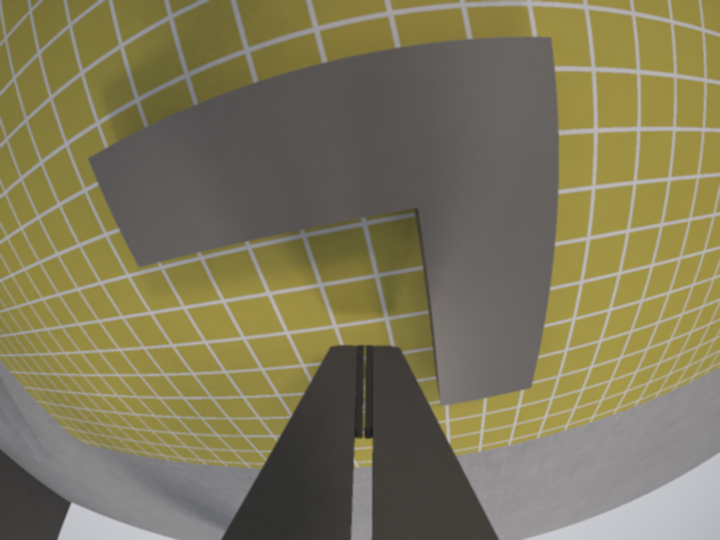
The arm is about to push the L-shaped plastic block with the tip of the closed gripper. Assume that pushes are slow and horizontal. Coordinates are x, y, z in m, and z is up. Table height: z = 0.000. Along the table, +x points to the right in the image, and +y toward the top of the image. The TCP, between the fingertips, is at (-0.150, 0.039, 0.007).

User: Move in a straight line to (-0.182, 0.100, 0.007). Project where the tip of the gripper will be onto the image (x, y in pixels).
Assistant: (194, 97)

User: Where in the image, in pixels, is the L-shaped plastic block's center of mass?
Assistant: (393, 219)

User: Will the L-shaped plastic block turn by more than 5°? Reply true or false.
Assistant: true

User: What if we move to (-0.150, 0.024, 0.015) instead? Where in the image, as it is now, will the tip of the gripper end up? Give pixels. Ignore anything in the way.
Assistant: (364, 410)

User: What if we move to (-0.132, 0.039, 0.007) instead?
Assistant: (437, 350)
